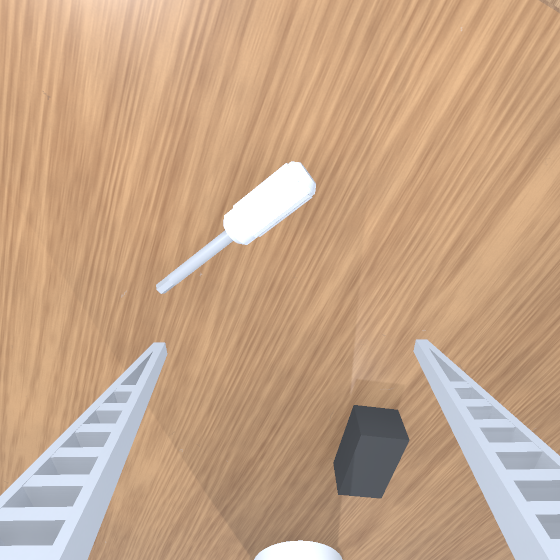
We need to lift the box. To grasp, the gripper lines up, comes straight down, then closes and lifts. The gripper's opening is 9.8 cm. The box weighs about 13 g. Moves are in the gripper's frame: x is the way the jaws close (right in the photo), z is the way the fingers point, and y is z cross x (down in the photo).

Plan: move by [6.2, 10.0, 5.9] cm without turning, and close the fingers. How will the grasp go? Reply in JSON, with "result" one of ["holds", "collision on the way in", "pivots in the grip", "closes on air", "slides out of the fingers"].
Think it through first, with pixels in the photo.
Open fingertips: [306, 409] and [452, 407]
Their height above the table: 1.1 cm
Way in: clear.
Between the pads: nothing. They close 0.5 cm to the side of it.
Answer: {"result": "closes on air"}
